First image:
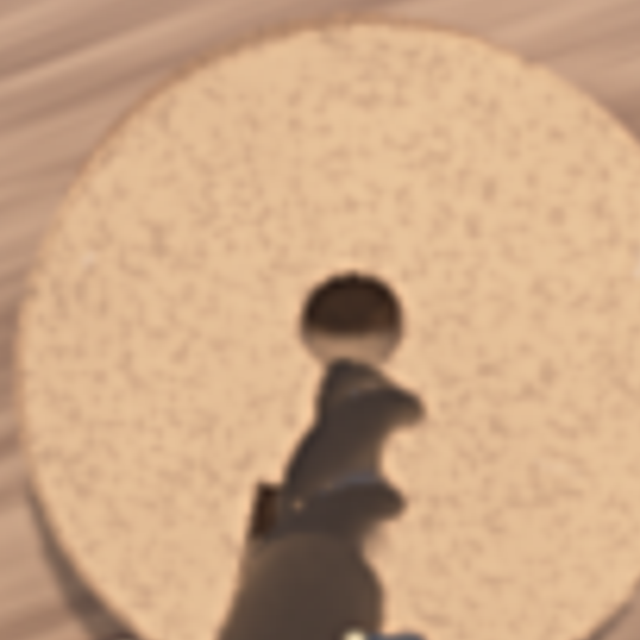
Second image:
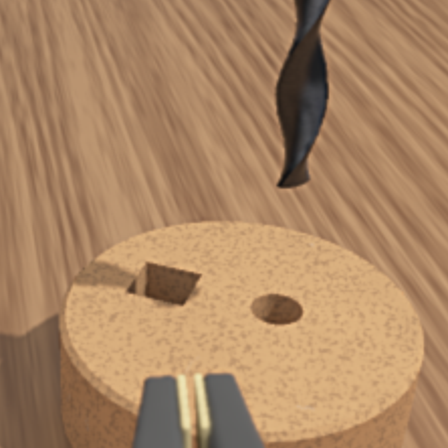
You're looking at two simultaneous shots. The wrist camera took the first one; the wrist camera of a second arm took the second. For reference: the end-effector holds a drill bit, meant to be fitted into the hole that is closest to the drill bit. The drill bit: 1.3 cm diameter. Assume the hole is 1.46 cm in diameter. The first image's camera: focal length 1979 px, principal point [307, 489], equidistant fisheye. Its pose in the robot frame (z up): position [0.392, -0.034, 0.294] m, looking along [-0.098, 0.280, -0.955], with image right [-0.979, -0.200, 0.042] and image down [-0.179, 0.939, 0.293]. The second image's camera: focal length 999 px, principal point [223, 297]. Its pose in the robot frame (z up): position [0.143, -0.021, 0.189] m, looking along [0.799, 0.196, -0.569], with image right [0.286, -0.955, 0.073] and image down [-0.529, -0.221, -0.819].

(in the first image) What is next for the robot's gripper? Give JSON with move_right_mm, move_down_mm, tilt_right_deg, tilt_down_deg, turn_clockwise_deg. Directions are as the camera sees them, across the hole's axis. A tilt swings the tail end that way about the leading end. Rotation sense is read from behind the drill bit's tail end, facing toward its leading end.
{"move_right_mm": 0.0, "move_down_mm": 0.2, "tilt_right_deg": 9, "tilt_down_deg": -2, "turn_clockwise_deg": 0}

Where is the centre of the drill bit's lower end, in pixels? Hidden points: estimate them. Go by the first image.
[373, 394]

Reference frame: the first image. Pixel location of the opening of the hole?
[352, 323]

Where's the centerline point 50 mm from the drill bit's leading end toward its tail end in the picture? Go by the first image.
[330, 541]

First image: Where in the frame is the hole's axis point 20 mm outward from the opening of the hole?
[362, 357]

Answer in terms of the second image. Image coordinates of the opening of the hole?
[276, 309]

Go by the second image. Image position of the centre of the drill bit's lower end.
[293, 181]

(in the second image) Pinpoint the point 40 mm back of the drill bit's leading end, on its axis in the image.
[308, 18]

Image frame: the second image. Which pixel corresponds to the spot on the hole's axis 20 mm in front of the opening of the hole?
[284, 247]

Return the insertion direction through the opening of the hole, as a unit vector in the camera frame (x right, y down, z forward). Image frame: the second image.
[-0.07, 0.82, 0.57]

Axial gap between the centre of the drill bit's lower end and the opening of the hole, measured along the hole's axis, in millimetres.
39.3 mm

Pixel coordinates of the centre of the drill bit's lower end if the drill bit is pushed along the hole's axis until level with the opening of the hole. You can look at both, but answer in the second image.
[277, 309]

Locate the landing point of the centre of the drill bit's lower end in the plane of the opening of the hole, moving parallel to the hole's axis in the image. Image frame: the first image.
[352, 322]

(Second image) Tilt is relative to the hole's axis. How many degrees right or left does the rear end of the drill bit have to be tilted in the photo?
2° right.

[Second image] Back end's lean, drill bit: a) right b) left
b
